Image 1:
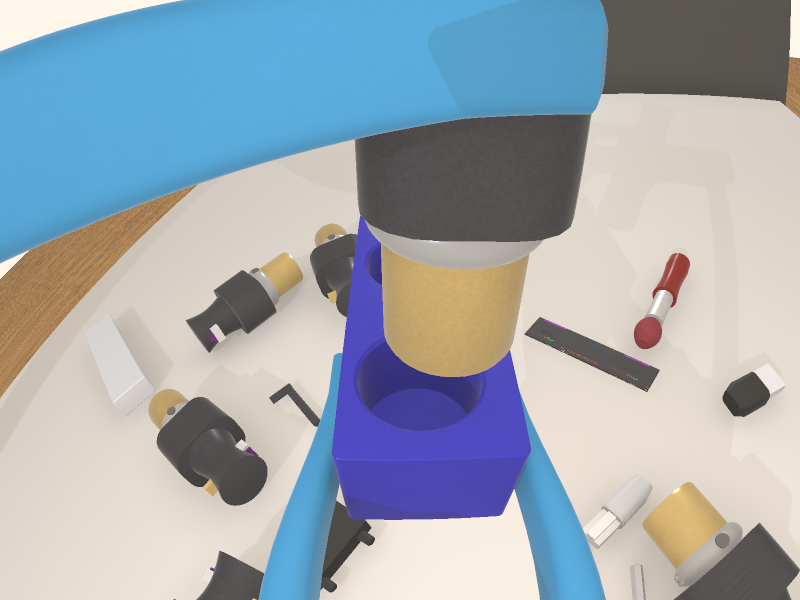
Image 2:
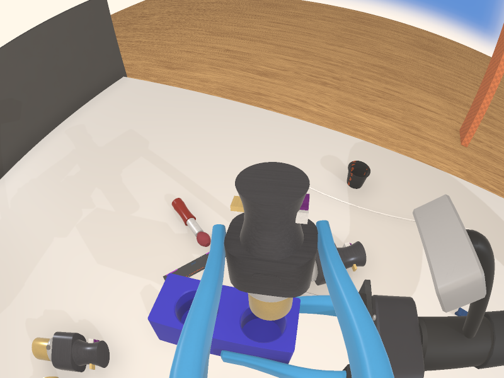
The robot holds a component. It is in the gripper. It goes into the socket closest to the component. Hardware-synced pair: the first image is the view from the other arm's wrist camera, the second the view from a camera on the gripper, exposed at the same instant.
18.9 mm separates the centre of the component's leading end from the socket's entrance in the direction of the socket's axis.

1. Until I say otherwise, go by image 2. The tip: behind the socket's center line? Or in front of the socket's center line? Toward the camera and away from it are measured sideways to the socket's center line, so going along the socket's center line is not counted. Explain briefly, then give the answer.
Image 2: tip at (270, 302), socket at (263, 321)
Image 1: tip at (448, 332), socket at (420, 375)
Let g be the gap along the axis, d the offset away from image 2's camera, and s the offset to the right in image 2
s ≈ 2.9 mm
In image 2 it looks 13.9 mm out along the axis: 0.45 g + 0.89 d - 0.01 s = 13.9
In image 1 it looks 10.3 mm out along the axis: 0.64 g + 0.07 d - 0.77 s = 10.3
Solving: g = 18.9 mm, d = 6.1 mm
So: Behind
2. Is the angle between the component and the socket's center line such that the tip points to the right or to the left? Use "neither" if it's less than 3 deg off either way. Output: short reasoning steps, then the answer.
Tip at (270, 302)
50 mm back along its center line: (271, 257)
If it were straight, that would be at (277, 258)
The difference has a component of 6.3 px to the left
At about 1.76 px/mm, that's 6.3 / 1.76 = 3.6 mm
Its rear end leans asin(3.6 / 50) = 4° that way, so its tip points to the right
So: Right
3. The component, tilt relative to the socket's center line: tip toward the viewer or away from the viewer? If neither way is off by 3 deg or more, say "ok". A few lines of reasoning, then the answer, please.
If it were straight, the component would be seen about 31° from end-on
It's seen about 31° from end-on
Its rear end leans 31 - 31 = 0°
So: ok
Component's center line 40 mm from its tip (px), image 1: (460, 167)
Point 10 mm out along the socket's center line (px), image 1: (421, 350)
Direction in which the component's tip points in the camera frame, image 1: [0.01, 0.80, 0.60]
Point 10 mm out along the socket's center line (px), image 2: (264, 315)
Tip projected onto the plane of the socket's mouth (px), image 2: (268, 315)
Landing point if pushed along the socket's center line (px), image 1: (443, 383)
